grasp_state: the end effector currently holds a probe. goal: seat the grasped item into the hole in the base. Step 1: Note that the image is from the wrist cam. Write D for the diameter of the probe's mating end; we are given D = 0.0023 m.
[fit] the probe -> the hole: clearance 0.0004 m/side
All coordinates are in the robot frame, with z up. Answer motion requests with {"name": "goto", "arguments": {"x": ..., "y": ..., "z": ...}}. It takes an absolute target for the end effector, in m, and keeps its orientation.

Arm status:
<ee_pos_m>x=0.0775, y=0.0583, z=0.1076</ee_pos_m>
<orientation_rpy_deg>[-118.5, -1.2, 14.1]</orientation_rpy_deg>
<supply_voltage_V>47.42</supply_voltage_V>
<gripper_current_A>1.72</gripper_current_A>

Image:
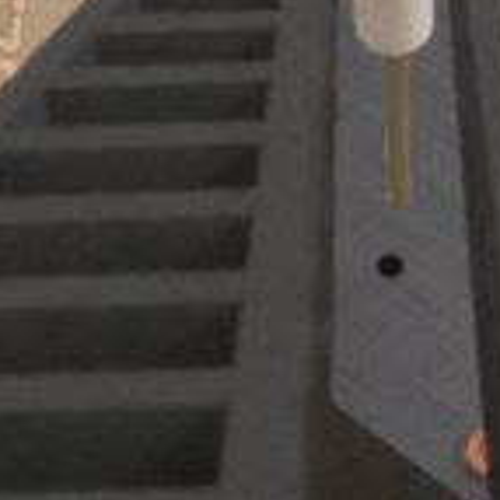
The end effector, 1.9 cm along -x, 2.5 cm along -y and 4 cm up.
{"name": "goto", "arguments": {"x": 0.0585, "y": 0.0333, "z": 0.1476}}

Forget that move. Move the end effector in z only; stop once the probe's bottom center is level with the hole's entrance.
{"name": "goto", "arguments": {"x": 0.0775, "y": 0.0583, "z": 0.0994}}

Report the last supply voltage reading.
47.42 V
